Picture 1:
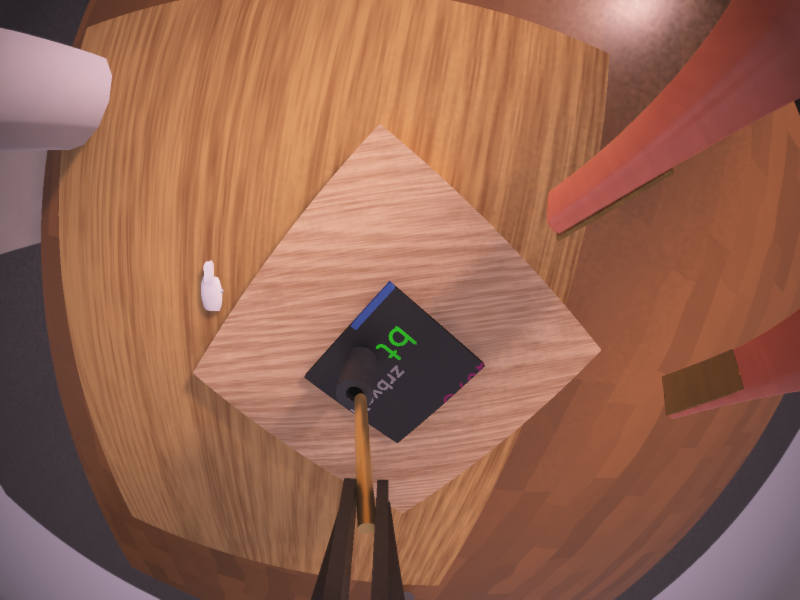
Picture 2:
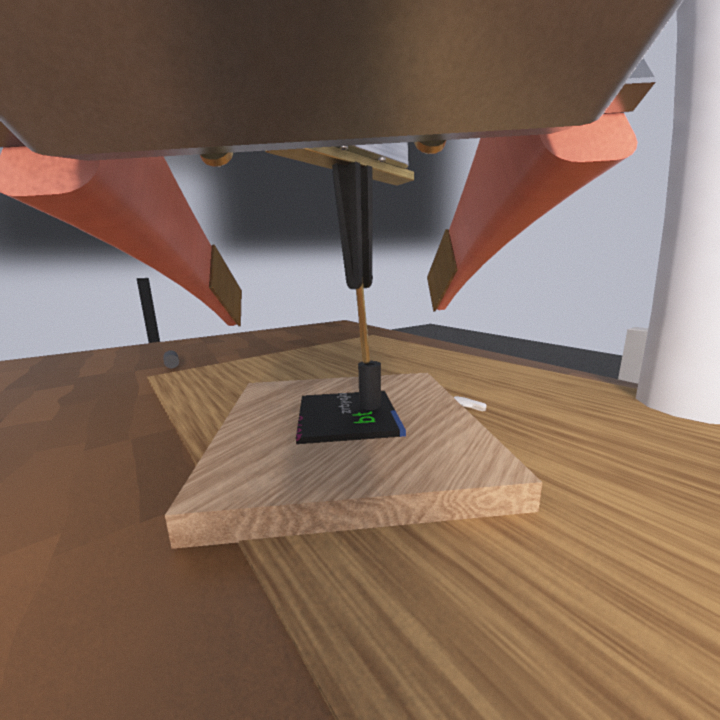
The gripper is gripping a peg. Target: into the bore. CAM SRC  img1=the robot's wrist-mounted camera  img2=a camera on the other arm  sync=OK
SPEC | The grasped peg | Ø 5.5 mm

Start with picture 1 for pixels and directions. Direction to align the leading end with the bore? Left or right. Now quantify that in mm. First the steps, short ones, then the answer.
Leading end at (360, 396), bore at (354, 394)
Gap along the axis ≈ 0.7 mm
Pushed straight in, it lands at (360, 395)
Its miss has a component of 6.3 px right
Scale that way ≈ 2.22 px/mm
Offset = 6.3 / 2.22 = 2.8 mm
=> 2.8 mm left

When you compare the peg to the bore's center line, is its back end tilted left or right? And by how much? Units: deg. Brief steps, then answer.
Leading end at (360, 396)
50 mm back along its center line: (364, 476)
If it were straight, that would be at (347, 476)
The difference has a component of 15.9 px right
At about 3.04 px/mm, that's 15.9 / 3.04 = 5.2 mm
Its back end leans asin(5.2 / 50) = 6° that way, so its leading end points left
=> 6° right

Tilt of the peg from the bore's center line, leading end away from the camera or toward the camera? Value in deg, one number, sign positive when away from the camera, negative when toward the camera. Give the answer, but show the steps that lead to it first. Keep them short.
If it were straight, the peg would be seen about 34° from end-on
It's seen about 33° from end-on
Its back end leans 34 - 33 = 1° toward the camera, so its leading end points away from the camera
=> 1
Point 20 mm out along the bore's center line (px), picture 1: (349, 421)
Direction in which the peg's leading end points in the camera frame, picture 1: [-0.11, -0.31, 0.95]
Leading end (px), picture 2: (366, 363)
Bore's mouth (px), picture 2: (369, 363)
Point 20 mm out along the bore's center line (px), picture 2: (369, 337)
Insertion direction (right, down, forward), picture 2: [0.03, 0.97, 0.25]
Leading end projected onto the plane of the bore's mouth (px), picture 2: (366, 364)

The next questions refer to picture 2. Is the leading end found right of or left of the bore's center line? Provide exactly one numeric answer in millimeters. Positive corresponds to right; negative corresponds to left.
-2.2
